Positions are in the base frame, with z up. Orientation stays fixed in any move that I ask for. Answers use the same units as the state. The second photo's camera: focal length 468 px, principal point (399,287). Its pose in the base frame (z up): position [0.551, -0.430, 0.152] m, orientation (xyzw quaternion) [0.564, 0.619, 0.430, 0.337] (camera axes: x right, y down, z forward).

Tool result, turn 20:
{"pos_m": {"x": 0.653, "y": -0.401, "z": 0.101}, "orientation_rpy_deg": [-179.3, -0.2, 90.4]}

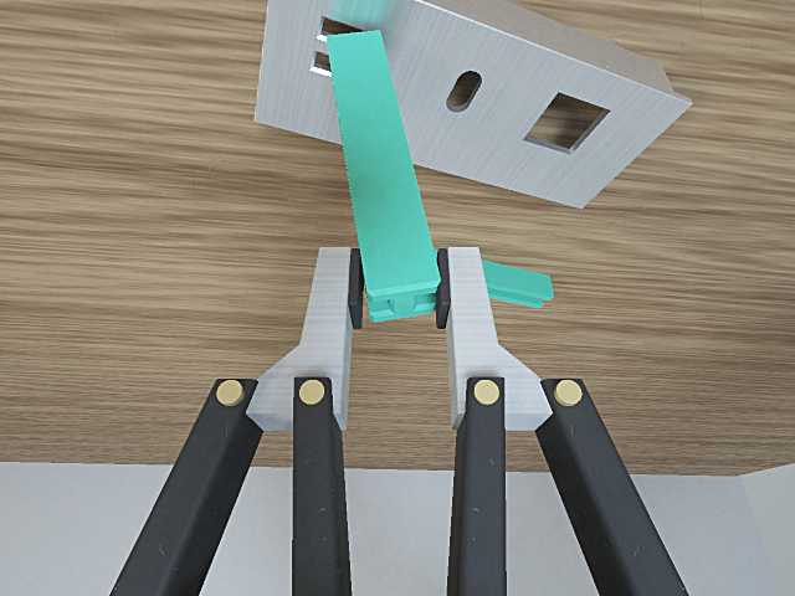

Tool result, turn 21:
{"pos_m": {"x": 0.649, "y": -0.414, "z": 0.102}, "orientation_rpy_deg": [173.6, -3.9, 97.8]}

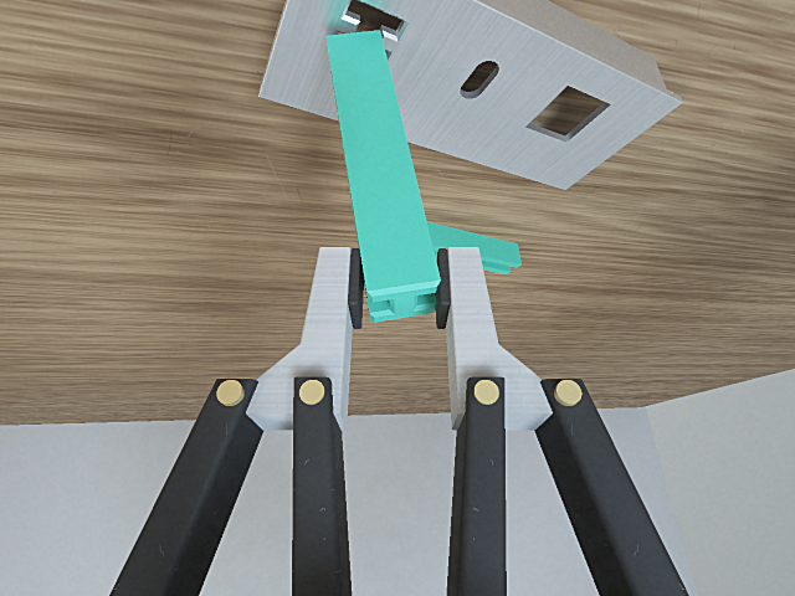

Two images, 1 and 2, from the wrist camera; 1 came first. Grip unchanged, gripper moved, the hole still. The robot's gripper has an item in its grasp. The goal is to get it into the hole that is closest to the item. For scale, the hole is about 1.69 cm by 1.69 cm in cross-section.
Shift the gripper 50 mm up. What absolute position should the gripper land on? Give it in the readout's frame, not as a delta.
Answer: {"x": 0.649, "y": -0.414, "z": 0.152}
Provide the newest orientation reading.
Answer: [173.6, -3.9, 97.8]
